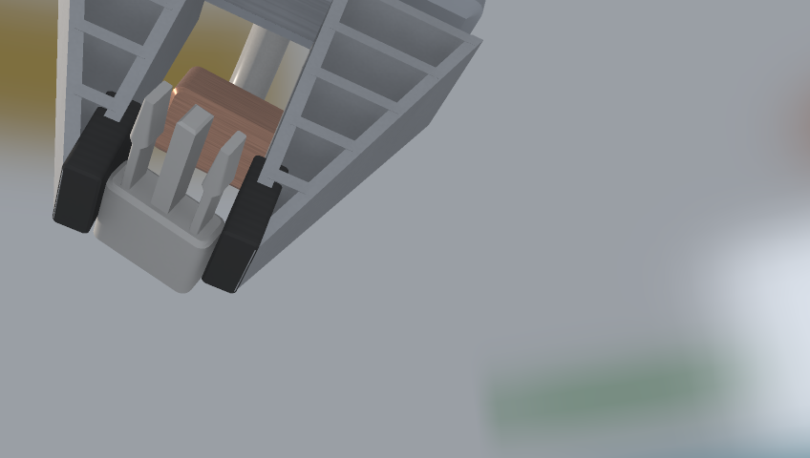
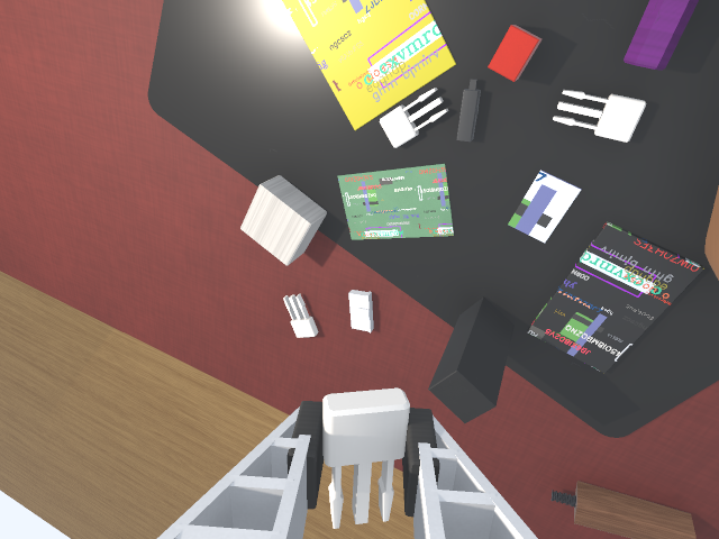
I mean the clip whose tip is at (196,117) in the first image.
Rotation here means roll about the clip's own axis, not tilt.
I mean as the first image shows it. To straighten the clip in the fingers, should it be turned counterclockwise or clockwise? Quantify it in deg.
14° counterclockwise

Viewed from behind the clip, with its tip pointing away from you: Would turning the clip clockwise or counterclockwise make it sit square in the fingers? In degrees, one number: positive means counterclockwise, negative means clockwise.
-14
